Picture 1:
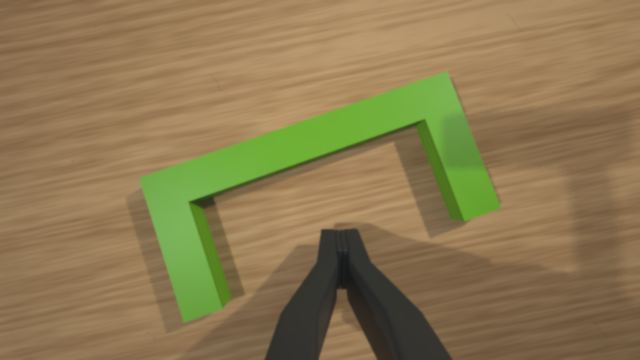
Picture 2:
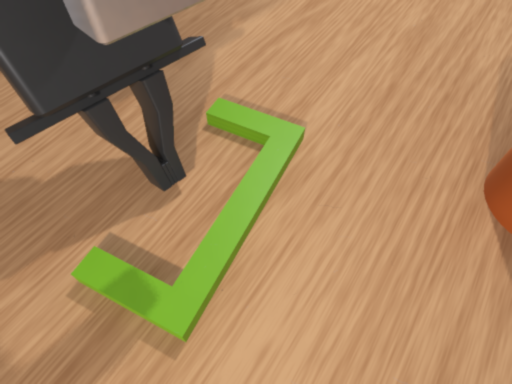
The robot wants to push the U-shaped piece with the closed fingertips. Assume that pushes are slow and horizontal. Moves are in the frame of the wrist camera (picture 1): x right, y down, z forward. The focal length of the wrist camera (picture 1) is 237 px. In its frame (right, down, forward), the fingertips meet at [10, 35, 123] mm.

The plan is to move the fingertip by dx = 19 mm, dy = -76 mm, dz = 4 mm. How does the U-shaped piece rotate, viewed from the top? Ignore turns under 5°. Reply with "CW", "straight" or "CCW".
CCW

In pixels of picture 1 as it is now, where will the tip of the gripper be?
[374, 104]

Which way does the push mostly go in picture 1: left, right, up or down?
up

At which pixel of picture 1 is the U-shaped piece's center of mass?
[311, 170]

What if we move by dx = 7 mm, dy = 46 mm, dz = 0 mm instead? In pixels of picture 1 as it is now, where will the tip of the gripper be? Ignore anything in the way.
[351, 335]
